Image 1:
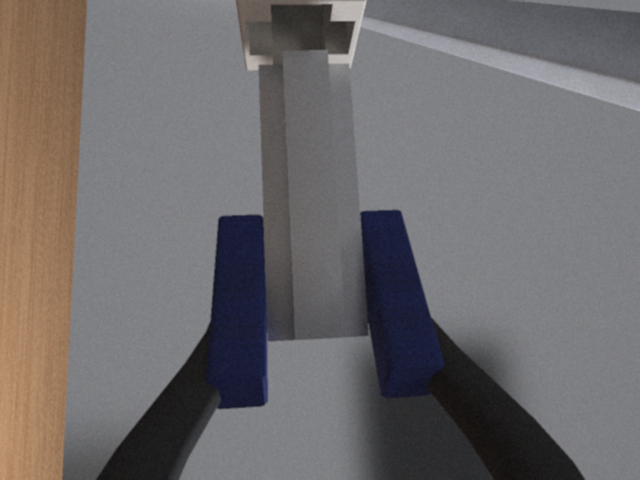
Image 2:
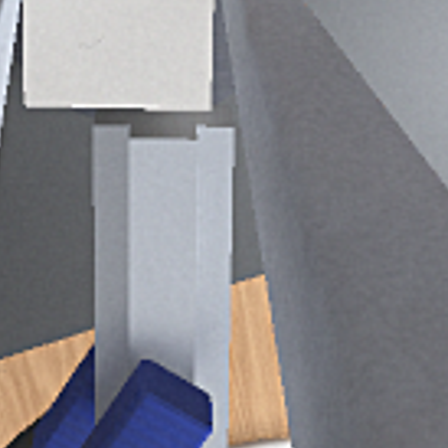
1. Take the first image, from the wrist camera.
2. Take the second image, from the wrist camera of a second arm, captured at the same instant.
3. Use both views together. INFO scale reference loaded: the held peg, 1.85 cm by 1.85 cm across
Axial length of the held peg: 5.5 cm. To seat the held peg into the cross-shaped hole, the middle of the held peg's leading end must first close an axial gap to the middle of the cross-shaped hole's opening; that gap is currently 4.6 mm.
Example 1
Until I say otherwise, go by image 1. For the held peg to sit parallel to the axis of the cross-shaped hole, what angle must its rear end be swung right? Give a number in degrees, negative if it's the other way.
0
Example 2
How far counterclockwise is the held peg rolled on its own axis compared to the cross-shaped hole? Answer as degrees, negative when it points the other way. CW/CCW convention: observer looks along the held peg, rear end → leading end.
0
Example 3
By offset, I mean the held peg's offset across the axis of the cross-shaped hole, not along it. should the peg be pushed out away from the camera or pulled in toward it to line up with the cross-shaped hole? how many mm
pulled in toward the camera, 5.8 mm
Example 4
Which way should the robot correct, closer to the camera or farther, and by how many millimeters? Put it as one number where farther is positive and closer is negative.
-5.8 mm
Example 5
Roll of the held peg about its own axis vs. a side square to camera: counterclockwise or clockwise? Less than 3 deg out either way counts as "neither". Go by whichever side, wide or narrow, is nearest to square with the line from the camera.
Clockwise
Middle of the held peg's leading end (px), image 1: [303, 75]
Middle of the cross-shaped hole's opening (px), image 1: [300, 39]
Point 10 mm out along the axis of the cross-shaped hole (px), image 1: [302, 84]
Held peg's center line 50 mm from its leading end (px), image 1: [315, 313]
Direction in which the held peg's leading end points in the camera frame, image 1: [-0.05, -0.98, 0.19]
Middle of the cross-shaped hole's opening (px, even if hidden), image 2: [121, 79]
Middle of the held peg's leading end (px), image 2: [163, 114]
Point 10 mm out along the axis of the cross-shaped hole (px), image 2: [121, 149]
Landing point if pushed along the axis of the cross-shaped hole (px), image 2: [164, 82]
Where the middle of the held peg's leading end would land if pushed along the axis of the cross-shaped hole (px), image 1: [302, 55]
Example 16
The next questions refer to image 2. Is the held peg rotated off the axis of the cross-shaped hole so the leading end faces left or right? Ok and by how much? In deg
0 deg
